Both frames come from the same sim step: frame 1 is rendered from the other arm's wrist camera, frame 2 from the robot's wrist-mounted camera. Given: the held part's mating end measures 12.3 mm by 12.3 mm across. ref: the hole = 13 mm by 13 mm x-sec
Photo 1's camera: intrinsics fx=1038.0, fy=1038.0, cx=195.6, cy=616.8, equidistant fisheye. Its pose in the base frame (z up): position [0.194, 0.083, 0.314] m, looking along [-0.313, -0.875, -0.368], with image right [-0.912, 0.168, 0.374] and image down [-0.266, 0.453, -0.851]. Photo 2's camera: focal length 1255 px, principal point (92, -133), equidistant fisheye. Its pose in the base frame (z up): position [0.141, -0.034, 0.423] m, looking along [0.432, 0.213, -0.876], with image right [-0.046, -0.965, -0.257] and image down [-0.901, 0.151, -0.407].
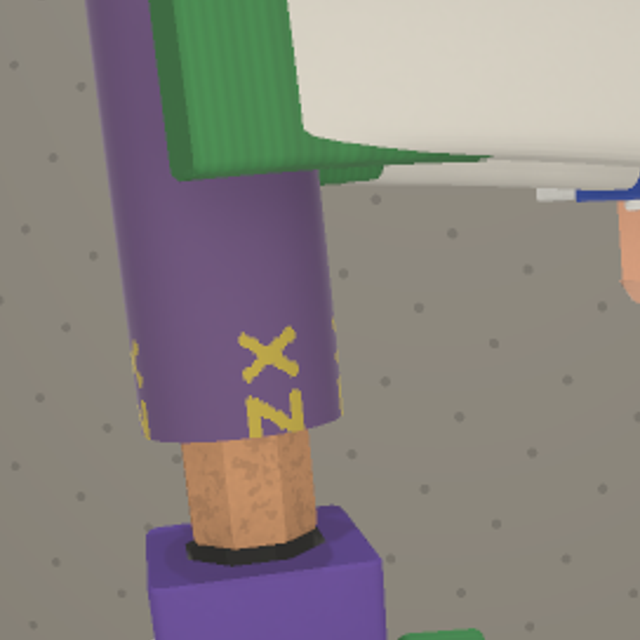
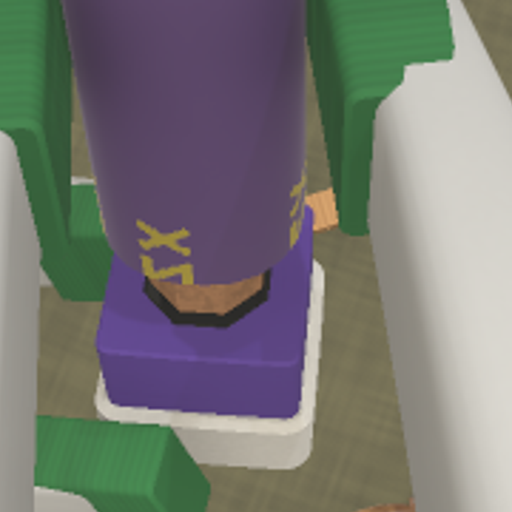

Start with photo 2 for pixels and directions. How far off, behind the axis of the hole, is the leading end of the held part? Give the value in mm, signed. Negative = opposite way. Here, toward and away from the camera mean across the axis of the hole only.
0
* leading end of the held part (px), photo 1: (253, 529)
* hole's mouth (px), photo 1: (254, 542)
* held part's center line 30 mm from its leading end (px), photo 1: (219, 232)
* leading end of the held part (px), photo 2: (208, 268)
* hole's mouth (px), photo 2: (208, 274)
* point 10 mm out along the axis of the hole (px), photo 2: (203, 221)
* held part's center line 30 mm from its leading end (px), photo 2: (193, 85)
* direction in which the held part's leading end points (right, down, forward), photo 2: [0.12, 0.80, 0.59]
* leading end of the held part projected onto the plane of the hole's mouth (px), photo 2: (209, 275)
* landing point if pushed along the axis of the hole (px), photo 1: (254, 542)
